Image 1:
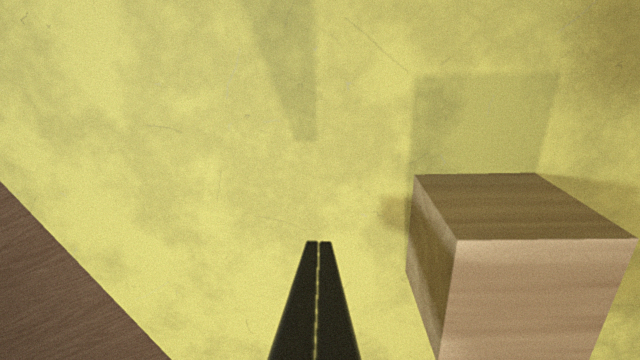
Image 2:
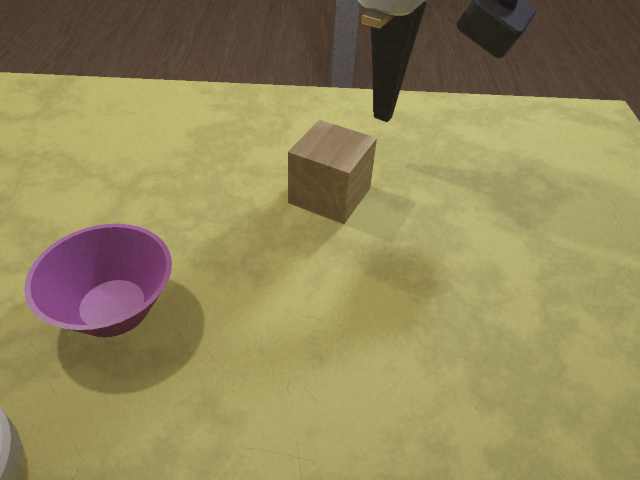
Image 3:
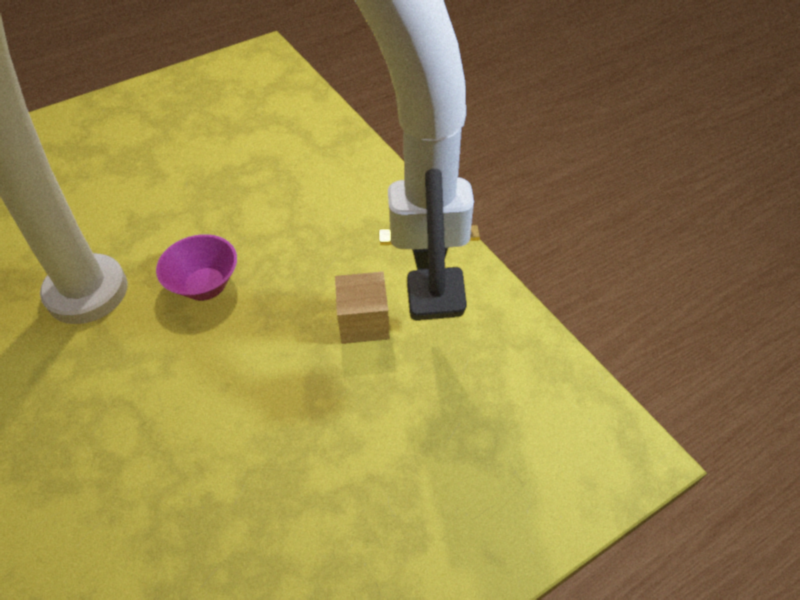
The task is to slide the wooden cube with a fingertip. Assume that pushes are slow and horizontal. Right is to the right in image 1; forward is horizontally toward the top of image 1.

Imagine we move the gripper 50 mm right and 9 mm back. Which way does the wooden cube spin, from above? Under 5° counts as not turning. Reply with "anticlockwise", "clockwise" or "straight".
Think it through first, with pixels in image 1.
The push goes from (318, 256) to (464, 279).
In image 1, it goes mostly right.
The center of mass is at (491, 259). Projected to the push's height, it's at (513, 289).
The push's line passes through the center of mass.
Pushing right, through the center of mass, slides it with almost no turn.
Answer: straight

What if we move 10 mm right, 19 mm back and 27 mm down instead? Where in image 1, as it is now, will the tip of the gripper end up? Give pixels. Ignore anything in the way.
(342, 256)

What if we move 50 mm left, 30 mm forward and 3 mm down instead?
(156, 168)
